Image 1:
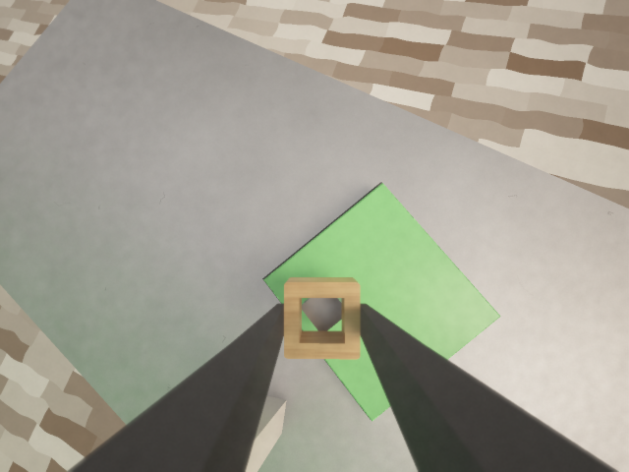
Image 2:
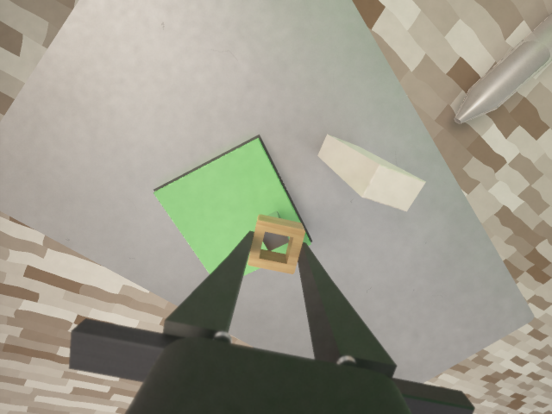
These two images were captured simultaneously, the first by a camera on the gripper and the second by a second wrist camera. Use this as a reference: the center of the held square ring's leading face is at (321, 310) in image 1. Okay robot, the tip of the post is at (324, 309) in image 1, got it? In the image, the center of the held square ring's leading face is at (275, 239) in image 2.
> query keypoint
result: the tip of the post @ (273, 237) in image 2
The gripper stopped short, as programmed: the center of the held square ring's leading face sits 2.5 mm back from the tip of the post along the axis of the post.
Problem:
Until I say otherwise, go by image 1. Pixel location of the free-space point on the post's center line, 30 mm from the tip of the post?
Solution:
(320, 321)
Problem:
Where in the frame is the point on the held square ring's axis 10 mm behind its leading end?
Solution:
(321, 316)
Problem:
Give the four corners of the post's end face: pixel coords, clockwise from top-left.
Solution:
(299, 306), (326, 284), (349, 312), (321, 335)
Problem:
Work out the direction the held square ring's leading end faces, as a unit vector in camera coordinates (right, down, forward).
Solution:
[0.02, 0.01, 1.00]
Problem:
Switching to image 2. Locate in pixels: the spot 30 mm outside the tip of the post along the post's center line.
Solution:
(276, 257)
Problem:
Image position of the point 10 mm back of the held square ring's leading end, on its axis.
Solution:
(275, 244)
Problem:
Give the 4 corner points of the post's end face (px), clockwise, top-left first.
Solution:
(257, 233), (279, 222), (289, 242), (268, 251)
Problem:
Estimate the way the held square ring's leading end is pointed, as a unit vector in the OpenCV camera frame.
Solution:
[-0.02, -0.22, 0.97]
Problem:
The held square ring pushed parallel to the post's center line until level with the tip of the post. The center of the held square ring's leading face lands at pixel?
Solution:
(275, 237)
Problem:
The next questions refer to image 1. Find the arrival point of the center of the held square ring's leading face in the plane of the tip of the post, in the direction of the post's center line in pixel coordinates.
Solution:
(322, 310)
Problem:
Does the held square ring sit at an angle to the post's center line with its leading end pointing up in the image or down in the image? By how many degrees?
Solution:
5 degrees up
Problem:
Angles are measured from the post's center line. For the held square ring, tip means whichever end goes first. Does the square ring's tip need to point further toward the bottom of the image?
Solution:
Yes
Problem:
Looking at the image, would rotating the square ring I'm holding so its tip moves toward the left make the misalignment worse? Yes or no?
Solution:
Yes
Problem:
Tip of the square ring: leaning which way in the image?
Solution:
Left
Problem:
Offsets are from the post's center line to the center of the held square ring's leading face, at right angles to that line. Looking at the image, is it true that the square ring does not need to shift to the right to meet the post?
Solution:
No
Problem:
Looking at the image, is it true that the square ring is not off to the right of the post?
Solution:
Yes
